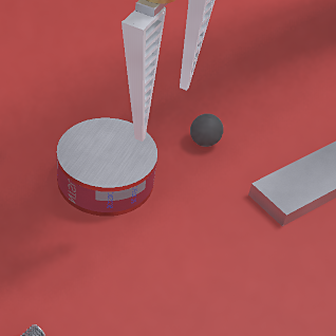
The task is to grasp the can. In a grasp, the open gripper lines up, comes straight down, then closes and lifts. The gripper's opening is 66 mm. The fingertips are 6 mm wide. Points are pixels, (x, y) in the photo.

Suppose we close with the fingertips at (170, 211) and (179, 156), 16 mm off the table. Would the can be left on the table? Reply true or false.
true
